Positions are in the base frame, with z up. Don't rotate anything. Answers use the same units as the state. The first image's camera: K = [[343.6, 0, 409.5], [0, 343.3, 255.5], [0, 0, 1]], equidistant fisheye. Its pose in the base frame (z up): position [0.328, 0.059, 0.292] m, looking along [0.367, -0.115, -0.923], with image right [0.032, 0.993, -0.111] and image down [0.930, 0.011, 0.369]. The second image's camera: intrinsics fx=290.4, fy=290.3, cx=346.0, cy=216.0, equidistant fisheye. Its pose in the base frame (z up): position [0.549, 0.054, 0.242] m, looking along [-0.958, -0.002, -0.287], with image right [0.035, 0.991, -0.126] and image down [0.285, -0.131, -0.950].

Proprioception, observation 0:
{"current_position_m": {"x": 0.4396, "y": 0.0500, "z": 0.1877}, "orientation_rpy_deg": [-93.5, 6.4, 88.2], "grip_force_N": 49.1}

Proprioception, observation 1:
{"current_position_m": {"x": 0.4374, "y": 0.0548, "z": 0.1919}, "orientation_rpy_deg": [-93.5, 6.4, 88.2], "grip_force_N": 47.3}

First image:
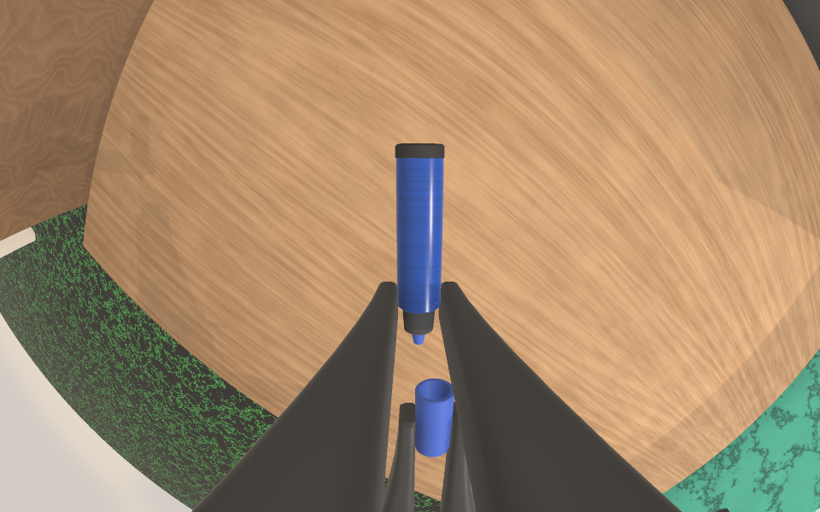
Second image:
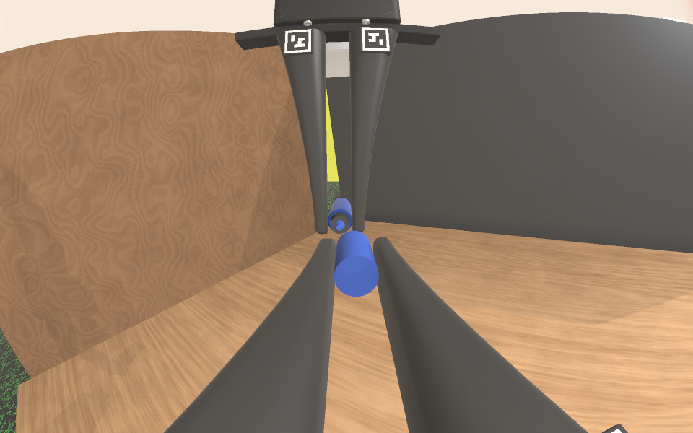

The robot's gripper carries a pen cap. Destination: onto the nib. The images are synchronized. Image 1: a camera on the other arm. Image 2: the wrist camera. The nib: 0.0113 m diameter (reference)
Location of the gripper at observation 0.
{"x": 0.4396, "y": 0.0500, "z": 0.1877}
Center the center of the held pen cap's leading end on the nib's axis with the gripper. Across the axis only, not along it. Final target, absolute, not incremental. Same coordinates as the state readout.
{"x": 0.4369, "y": 0.0483, "z": 0.1957}
